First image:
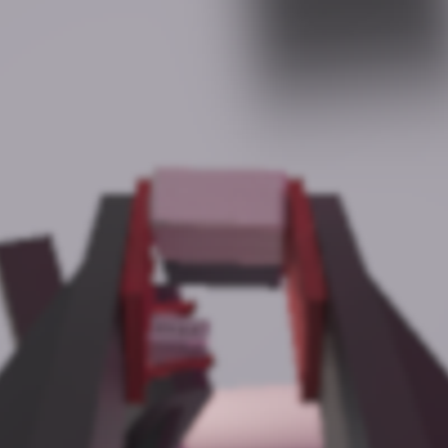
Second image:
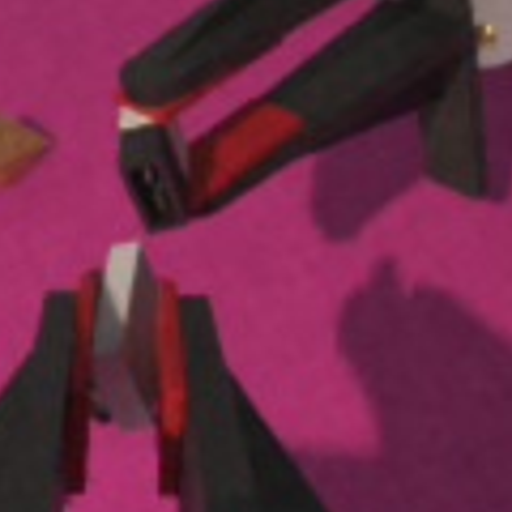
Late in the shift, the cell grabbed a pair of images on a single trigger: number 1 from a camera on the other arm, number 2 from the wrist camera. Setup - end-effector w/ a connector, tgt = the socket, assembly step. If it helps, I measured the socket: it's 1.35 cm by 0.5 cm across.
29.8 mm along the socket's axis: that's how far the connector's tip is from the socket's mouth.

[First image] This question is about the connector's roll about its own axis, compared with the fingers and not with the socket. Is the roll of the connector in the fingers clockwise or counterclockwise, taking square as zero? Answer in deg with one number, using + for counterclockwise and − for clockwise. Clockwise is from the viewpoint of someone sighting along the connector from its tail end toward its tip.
21

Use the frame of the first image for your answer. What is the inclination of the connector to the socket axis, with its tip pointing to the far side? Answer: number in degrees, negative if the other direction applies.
-4

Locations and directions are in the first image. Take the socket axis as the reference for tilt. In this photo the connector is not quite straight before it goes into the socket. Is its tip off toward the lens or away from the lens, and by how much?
Toward the lens, 4°

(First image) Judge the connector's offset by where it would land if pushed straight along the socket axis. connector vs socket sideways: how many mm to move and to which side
10 mm, right

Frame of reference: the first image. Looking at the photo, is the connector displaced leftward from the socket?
Yes

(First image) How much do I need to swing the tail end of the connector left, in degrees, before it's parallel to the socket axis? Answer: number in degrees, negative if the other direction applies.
-5
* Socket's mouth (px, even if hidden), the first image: (224, 261)
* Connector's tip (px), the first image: (171, 329)
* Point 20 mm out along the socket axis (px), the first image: (228, 303)
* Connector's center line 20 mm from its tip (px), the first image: (169, 352)
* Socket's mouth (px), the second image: (153, 196)
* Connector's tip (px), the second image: (139, 276)
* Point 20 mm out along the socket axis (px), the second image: (150, 277)
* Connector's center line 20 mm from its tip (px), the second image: (122, 373)
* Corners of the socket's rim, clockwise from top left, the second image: (127, 171), (155, 164), (179, 221), (152, 227)
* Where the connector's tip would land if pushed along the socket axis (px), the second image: (145, 151)
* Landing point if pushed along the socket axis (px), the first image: (154, 271)
